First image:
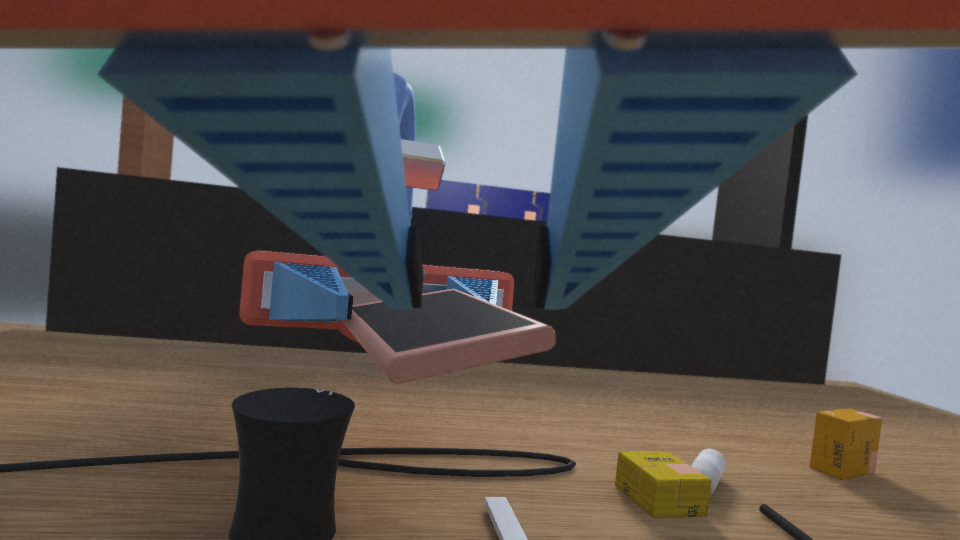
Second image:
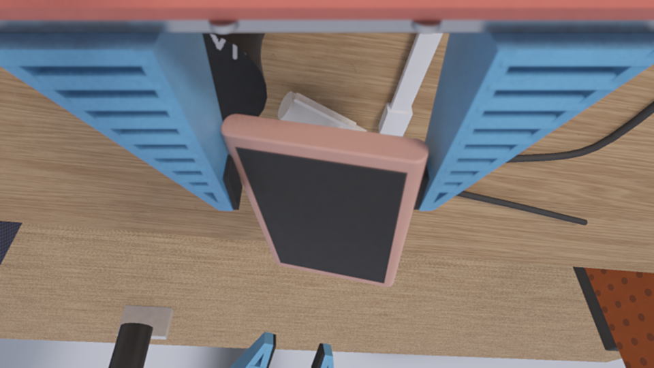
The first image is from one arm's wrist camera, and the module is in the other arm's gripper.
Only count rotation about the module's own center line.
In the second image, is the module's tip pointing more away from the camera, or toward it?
away
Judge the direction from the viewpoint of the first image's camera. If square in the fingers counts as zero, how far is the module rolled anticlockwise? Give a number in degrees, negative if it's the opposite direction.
13
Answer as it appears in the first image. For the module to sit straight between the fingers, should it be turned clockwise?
yes
